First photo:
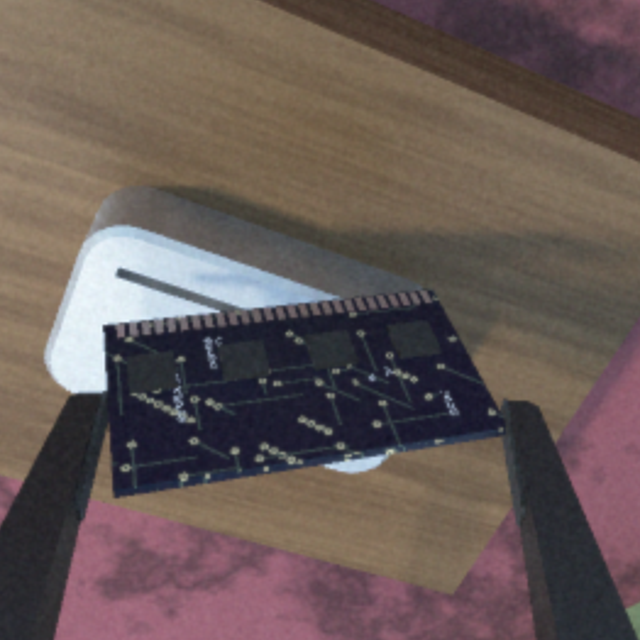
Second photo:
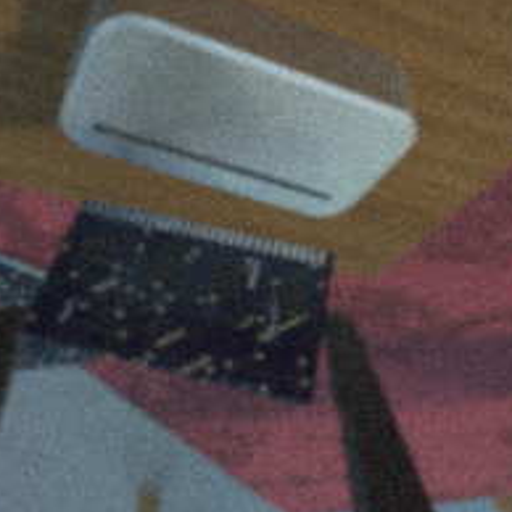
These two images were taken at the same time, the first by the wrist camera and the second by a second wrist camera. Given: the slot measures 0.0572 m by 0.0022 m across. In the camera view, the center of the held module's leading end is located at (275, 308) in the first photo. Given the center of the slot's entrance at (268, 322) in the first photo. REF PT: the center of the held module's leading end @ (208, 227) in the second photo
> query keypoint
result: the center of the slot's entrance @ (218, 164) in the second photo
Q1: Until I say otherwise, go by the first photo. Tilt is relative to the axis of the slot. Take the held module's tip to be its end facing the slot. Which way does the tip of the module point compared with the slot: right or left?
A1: Left

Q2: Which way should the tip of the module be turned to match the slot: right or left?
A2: Right

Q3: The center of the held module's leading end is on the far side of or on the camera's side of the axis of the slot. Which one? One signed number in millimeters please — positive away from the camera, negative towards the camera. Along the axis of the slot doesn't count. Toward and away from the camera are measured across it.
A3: -10

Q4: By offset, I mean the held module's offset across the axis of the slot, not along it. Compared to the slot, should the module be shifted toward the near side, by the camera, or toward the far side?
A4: Toward the far side, 10 mm.

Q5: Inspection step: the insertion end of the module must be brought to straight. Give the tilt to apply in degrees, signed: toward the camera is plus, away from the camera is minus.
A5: -4°

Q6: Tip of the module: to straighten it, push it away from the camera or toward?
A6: Away

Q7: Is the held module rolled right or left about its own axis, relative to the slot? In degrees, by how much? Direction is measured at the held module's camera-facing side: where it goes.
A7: left, 21°

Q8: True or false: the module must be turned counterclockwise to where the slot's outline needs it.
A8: False

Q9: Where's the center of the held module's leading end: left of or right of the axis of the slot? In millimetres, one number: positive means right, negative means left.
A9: +1
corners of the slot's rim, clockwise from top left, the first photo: (120, 267), (407, 363), (403, 371), (116, 277)
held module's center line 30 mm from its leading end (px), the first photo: (314, 432)
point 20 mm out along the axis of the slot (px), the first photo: (263, 388)
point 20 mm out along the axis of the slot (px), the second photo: (217, 239)
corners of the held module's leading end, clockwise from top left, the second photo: (88, 197), (331, 252), (329, 256), (89, 202)
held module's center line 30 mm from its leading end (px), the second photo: (170, 342)
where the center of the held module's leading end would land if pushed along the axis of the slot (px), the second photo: (209, 190)
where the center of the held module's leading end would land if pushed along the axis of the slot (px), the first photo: (277, 278)

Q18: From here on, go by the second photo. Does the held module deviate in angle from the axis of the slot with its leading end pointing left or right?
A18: right

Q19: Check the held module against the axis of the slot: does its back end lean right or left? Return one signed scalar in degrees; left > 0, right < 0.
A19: +12
